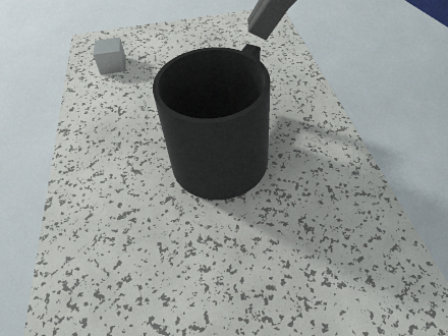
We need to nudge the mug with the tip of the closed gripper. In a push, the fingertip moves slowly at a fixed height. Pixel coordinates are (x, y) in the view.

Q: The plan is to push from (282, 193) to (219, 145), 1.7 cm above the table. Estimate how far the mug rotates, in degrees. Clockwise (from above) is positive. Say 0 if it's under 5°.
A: 8
